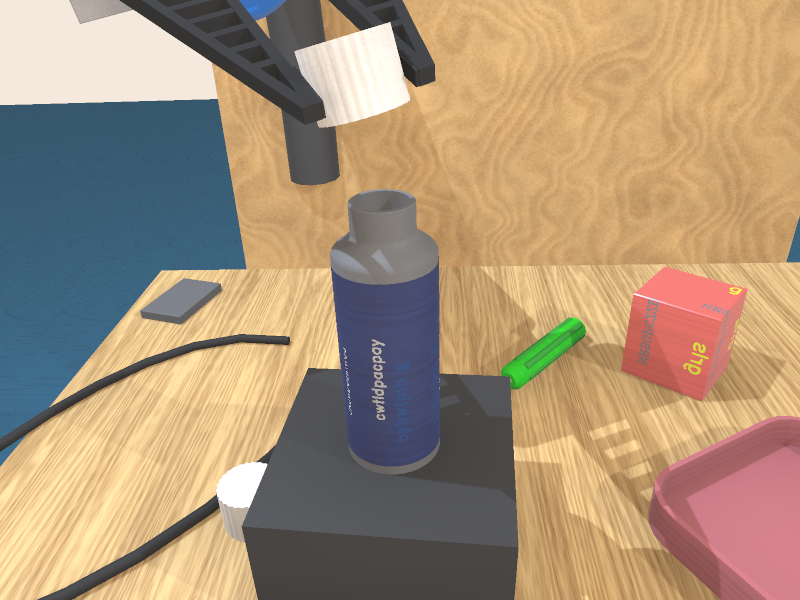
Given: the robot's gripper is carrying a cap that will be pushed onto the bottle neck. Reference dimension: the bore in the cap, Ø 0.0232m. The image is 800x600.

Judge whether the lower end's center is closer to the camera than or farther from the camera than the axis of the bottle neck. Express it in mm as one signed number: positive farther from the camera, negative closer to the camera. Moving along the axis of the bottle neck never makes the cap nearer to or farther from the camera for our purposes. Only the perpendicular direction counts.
-9.1
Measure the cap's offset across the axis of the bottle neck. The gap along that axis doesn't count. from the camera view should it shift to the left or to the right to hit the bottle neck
to the right
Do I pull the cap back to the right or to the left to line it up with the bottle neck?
right
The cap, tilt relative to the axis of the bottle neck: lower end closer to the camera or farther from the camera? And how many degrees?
6.2° closer
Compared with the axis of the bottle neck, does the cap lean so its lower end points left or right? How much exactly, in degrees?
13.2° right
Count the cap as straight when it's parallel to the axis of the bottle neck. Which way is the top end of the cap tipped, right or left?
It's tipped left.
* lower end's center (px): [364, 112]
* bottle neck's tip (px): [381, 200]
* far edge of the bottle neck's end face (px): [380, 189]
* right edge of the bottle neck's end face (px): [414, 198]
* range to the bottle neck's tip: 20.8 cm
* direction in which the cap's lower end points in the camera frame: [0.27, 0.88, 0.38]
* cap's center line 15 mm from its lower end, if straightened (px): [360, 57]
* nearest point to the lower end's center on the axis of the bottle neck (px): [376, 105]
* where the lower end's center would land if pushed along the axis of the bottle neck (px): [370, 211]
